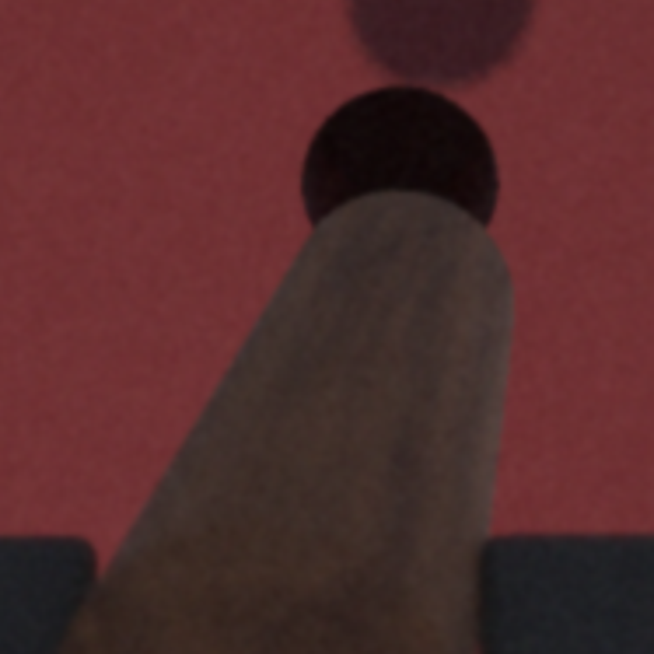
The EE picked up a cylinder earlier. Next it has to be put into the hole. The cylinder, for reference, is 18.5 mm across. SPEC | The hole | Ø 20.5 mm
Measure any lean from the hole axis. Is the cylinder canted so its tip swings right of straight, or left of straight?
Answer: Right

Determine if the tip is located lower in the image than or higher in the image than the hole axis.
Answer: higher

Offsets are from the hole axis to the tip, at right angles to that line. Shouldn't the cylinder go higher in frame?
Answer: No

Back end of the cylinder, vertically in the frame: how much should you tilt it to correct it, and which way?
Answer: 2.6°, down

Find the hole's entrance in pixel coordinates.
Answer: (400, 183)

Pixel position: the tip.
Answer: (402, 298)

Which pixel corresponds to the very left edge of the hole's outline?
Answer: (300, 183)

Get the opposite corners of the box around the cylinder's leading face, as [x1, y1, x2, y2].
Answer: [314, 211, 490, 385]

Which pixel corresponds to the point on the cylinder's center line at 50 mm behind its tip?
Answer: (332, 501)

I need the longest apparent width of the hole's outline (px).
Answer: 198 px

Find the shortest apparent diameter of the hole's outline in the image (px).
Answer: 193 px

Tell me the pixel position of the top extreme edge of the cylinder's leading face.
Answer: (402, 211)

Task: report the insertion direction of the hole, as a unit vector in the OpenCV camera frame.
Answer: [-0.02, -0.13, 0.99]

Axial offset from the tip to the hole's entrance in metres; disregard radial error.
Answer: Hard to tell from nearly end-on: probably 0.030 to 0.053 m. A look from the side would settle it.

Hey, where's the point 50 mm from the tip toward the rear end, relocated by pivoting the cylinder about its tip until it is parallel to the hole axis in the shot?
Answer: (406, 539)

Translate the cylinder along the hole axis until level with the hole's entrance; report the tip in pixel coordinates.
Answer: (400, 173)
